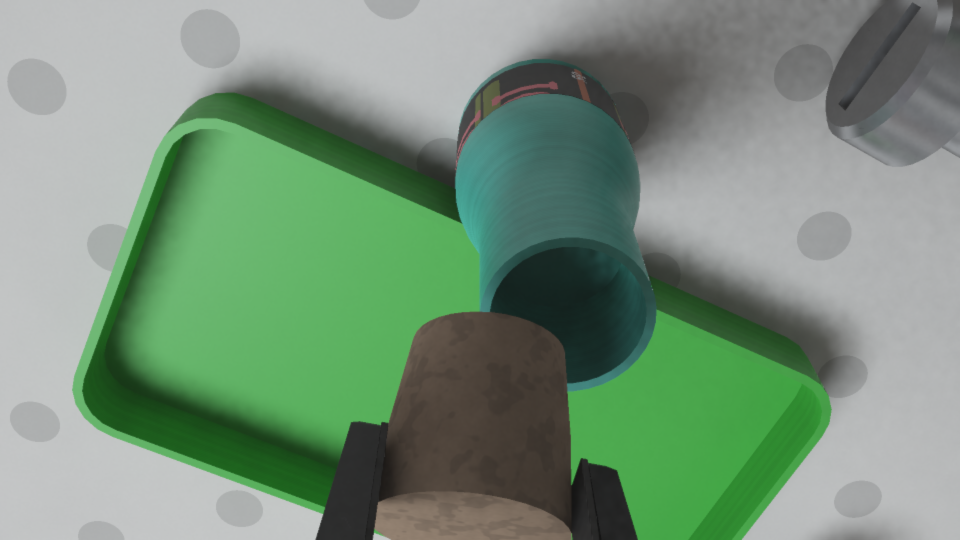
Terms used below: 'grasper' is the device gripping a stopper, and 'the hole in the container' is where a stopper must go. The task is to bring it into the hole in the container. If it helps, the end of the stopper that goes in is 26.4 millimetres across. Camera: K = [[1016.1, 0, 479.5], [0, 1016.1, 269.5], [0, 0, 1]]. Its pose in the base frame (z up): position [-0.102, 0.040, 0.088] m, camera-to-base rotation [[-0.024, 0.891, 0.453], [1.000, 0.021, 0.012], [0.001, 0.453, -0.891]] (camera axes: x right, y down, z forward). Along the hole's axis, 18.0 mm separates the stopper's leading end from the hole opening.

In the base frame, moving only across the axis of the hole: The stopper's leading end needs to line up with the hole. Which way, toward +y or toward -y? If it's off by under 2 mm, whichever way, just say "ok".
+y
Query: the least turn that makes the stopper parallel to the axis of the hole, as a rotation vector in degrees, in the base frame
[-5, -30, 0]
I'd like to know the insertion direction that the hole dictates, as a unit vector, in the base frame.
[0.00, 0.00, -1.00]
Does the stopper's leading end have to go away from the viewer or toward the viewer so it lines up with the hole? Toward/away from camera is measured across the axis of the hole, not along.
Away
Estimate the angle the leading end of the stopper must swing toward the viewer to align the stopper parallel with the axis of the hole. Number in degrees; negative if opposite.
-30
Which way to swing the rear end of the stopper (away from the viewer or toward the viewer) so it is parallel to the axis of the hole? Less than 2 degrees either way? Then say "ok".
Toward
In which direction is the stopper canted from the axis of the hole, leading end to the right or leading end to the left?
Right
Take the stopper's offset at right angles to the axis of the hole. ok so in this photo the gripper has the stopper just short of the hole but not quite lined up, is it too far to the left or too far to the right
too far to the left
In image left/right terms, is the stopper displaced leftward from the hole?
Yes
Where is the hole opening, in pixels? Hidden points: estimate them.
x=567, y=317
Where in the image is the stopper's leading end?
x=488, y=350
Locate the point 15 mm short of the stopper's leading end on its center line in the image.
x=478, y=442
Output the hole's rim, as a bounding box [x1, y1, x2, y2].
[489, 247, 646, 383]
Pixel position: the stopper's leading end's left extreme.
x=413, y=347
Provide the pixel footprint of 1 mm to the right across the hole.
5.9
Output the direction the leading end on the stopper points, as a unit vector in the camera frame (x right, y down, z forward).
[0.10, -0.84, 0.54]
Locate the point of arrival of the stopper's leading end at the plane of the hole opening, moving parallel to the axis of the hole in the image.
x=487, y=294
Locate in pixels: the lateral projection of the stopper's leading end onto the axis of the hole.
x=577, y=375
